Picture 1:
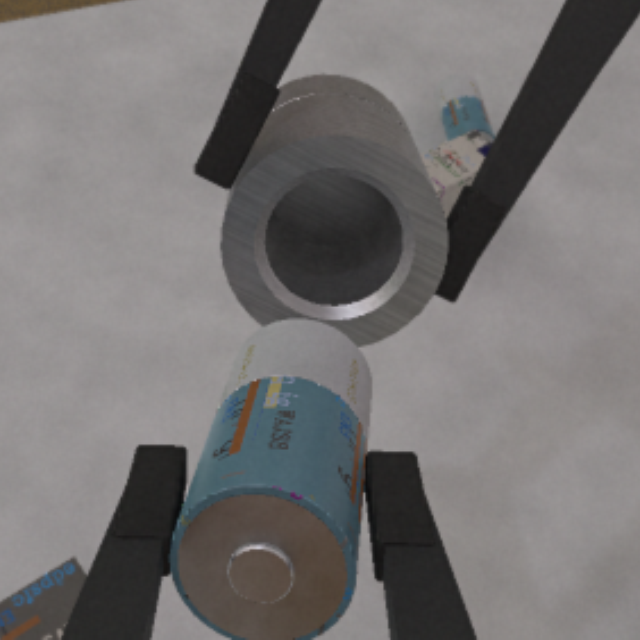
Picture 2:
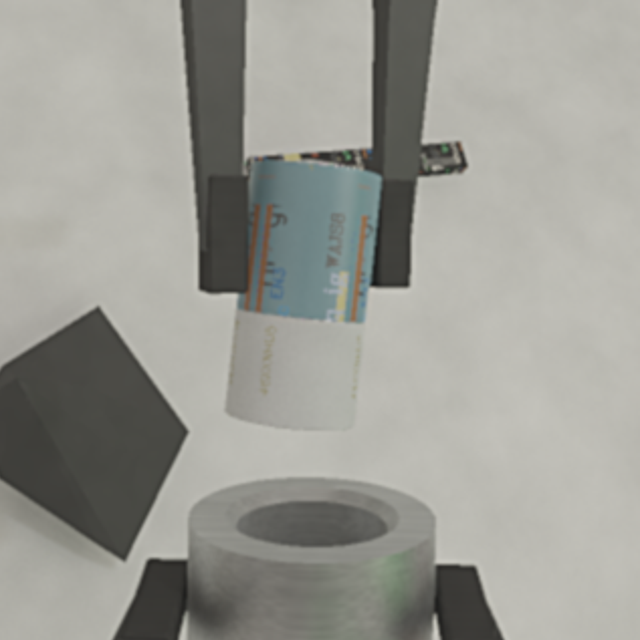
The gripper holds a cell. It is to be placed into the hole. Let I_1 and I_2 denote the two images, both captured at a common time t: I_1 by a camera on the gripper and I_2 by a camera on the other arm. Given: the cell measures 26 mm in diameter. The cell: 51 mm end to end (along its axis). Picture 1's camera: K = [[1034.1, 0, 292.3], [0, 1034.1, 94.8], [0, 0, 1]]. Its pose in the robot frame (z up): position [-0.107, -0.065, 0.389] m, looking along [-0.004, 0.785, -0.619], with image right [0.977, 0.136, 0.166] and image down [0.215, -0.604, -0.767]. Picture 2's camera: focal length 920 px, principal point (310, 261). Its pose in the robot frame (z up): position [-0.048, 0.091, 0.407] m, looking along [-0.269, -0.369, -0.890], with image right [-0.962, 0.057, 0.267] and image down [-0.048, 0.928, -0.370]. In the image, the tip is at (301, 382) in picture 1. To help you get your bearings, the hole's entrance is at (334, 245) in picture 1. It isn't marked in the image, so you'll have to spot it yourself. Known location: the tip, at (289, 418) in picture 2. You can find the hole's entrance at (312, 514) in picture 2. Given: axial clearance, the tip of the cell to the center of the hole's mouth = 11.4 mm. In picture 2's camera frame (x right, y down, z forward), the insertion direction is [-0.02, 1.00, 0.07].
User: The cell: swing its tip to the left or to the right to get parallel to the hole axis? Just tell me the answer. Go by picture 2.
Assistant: Right
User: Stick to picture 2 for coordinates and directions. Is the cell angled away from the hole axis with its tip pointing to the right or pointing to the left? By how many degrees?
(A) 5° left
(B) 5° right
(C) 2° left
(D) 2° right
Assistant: A
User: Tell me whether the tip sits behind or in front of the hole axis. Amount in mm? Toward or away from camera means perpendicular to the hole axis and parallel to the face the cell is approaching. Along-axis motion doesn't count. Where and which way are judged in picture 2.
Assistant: 22.7 mm behind
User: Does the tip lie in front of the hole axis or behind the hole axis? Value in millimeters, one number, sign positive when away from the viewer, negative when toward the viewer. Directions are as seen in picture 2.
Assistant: +22.7
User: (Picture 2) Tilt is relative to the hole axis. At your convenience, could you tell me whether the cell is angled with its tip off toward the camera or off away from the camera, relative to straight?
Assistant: Toward
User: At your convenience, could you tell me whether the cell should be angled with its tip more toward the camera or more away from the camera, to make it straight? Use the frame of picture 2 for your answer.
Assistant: Away
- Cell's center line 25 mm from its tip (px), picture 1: (284, 462)
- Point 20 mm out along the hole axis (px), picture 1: (338, 287)
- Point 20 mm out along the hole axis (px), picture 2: (314, 402)
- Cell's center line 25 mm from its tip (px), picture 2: (302, 293)
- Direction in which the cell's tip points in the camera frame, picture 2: [-0.11, 0.99, -0.01]
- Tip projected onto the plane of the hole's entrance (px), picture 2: (288, 474)
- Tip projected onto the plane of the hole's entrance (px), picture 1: (301, 353)
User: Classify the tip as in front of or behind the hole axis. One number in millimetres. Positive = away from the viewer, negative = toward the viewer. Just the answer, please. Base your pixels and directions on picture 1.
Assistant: +21.9
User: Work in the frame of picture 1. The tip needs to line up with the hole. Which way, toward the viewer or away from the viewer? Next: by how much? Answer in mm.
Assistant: 21.9 mm toward
